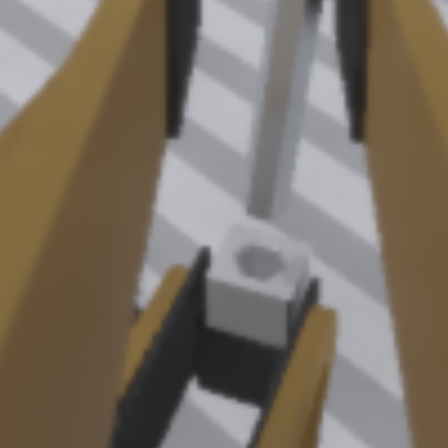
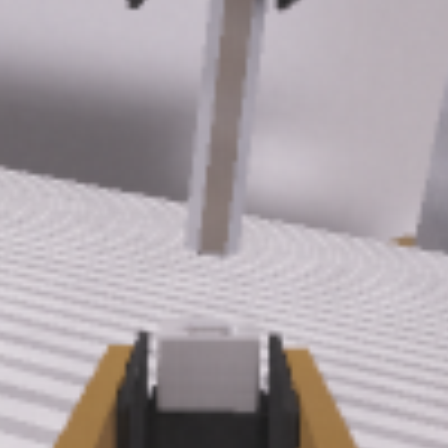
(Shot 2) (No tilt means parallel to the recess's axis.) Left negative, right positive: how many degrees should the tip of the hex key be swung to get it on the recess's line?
4.9°
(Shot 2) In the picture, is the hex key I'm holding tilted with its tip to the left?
Yes
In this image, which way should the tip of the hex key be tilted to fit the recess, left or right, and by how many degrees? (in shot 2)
Right, 4.9 degrees
